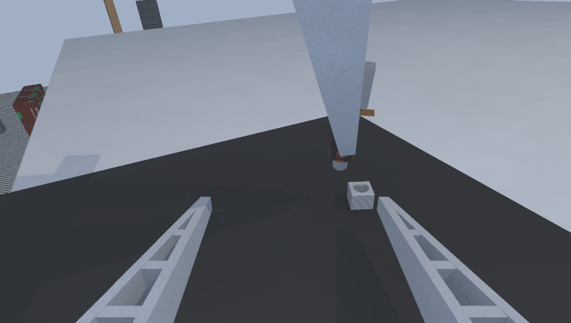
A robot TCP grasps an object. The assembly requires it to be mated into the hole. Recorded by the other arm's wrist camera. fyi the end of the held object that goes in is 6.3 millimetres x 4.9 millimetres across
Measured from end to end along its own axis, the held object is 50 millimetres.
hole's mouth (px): [361, 187]
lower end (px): [339, 165]
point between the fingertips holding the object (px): [344, 140]
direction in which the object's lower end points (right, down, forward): [0.05, 0.63, 0.77]
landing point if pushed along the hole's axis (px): [338, 187]
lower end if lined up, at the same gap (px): [363, 165]
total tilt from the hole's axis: 19 degrees
